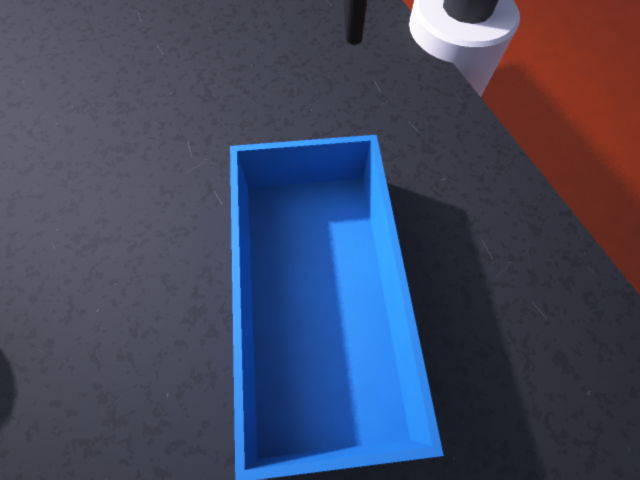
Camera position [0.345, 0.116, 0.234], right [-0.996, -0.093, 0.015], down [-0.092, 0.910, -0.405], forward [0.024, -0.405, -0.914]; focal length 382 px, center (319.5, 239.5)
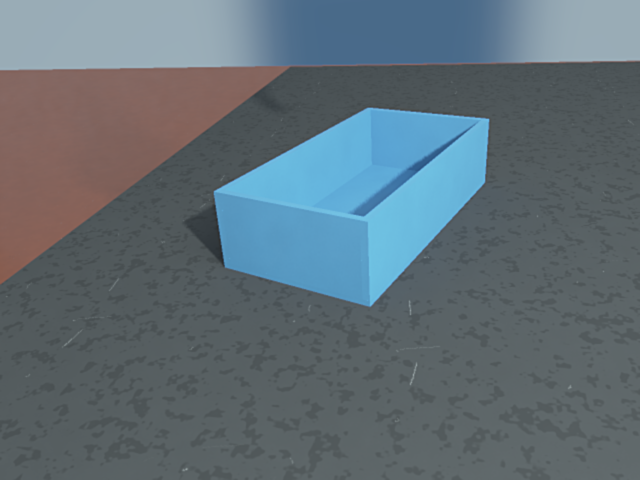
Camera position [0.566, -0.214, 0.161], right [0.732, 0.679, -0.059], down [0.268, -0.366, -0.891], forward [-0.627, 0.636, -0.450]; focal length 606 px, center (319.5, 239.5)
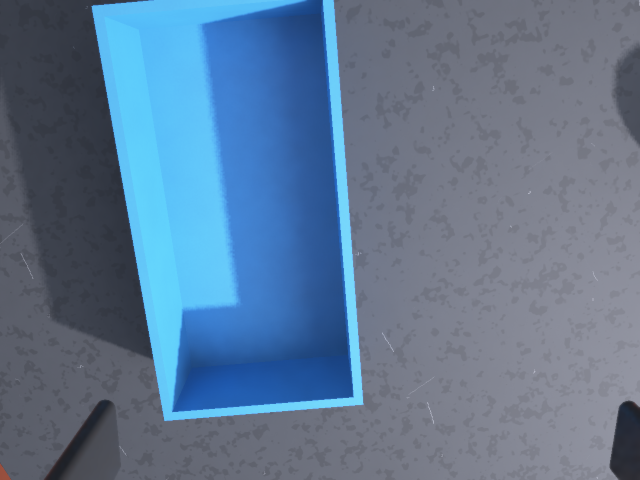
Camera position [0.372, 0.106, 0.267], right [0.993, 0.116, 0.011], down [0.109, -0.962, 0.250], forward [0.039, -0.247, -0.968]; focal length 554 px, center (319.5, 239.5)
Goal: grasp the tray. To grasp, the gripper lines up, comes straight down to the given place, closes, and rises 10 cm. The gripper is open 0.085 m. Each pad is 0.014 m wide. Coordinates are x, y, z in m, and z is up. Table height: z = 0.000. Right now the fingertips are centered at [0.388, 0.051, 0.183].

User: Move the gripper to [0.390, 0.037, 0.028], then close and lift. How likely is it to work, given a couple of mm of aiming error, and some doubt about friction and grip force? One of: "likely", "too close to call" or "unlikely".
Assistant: likely

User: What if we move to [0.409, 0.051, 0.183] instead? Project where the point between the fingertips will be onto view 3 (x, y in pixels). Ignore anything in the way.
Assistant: [486, 445]
